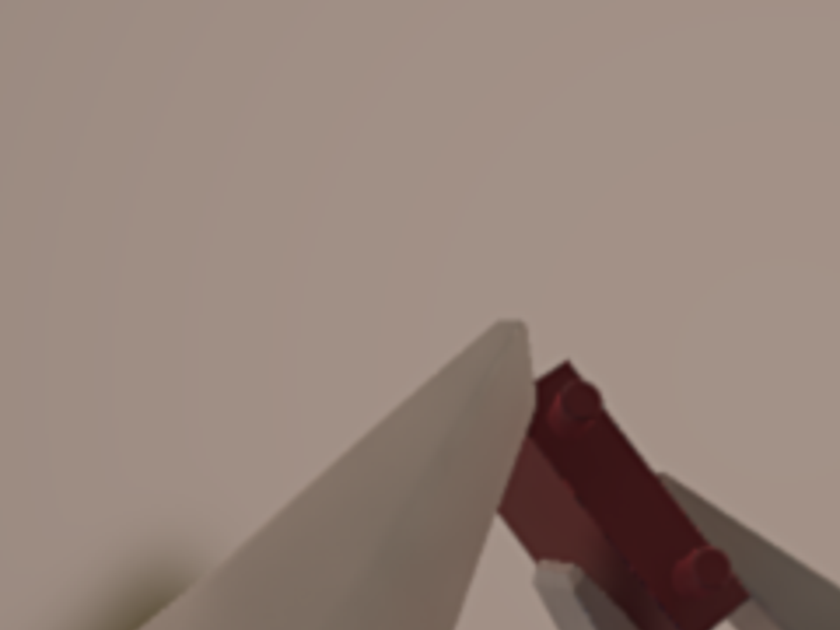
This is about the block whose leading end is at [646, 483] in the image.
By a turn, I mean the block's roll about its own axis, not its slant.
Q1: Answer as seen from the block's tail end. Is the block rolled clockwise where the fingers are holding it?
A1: No
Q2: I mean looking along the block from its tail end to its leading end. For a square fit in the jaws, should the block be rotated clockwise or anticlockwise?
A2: Clockwise
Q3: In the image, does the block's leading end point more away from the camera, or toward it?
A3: Toward
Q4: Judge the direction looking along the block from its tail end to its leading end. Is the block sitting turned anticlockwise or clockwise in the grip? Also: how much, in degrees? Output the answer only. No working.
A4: Anticlockwise, 13.3°
